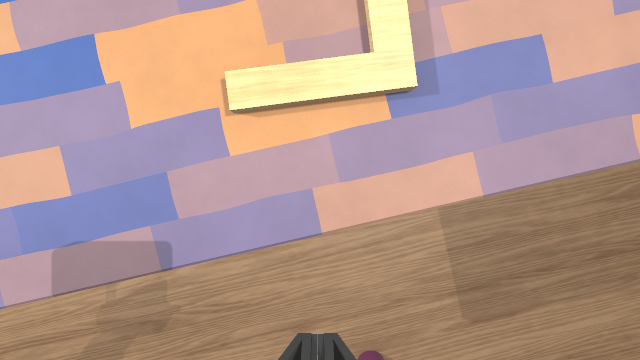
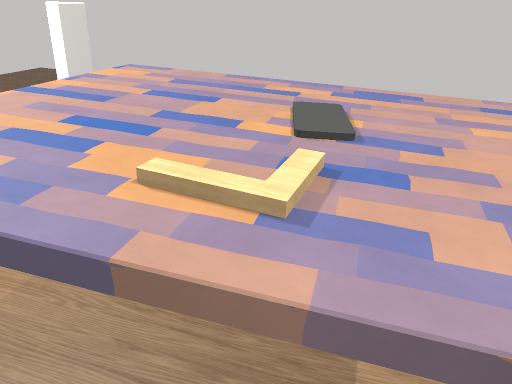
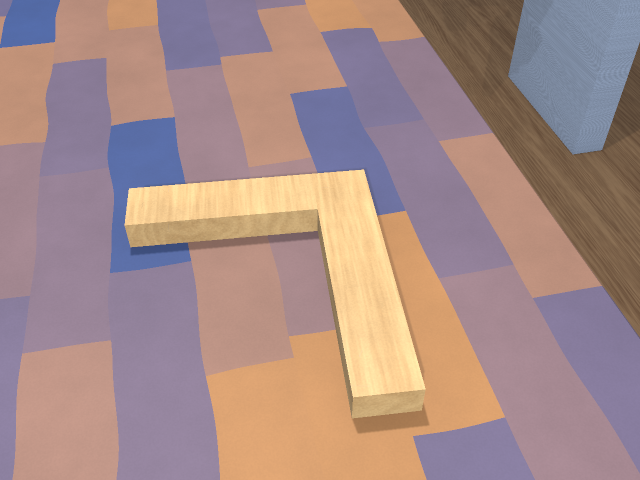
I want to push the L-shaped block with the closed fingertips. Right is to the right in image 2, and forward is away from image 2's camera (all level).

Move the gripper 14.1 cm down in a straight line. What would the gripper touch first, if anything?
Nothing
